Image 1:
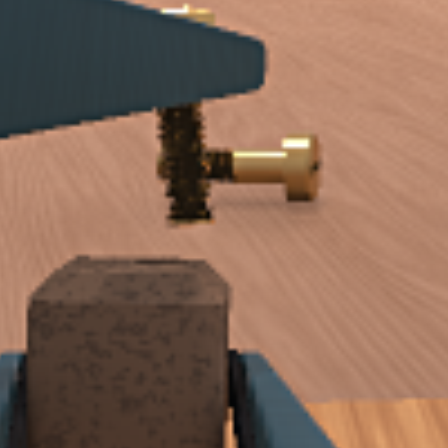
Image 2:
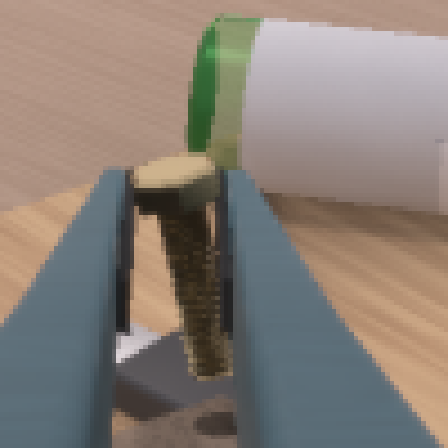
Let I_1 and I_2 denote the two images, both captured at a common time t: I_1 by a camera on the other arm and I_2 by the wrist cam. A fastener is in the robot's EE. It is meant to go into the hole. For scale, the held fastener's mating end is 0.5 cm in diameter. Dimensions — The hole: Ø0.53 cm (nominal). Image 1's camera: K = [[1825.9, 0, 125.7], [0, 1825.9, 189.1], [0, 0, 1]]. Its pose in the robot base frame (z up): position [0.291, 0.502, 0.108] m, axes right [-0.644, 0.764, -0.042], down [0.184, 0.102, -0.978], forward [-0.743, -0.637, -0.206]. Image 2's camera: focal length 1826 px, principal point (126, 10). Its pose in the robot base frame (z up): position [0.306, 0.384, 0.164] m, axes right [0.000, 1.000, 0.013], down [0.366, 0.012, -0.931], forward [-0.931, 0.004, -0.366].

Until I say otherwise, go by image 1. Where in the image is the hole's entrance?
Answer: (161, 262)

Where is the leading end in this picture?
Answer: (191, 224)

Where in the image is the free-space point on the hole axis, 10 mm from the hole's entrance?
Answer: (163, 158)

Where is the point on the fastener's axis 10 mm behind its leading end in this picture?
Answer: (180, 123)

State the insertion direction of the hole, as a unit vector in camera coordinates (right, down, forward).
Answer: [-0.02, 1.00, 0.05]

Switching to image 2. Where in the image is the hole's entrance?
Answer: (220, 424)

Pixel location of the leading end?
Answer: (215, 369)

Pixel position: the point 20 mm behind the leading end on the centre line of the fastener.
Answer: (173, 175)

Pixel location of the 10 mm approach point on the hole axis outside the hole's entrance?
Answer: (216, 324)

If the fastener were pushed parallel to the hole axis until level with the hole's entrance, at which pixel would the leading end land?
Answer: (216, 403)

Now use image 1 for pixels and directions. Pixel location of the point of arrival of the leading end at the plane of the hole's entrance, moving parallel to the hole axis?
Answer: (190, 259)

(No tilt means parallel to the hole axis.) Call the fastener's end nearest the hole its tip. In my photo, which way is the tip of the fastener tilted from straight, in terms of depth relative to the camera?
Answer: Toward the camera

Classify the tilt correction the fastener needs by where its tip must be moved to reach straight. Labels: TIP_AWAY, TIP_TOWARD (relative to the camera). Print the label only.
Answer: TIP_AWAY

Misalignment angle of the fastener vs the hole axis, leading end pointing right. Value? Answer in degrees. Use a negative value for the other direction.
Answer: 7

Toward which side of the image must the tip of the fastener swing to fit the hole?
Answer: Left

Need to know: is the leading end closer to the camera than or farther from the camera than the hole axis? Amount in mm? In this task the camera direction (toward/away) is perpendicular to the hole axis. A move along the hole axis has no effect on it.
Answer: Farther, 3.7 mm

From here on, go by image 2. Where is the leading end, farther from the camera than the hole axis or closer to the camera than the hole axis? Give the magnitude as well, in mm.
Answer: Farther, 4.7 mm
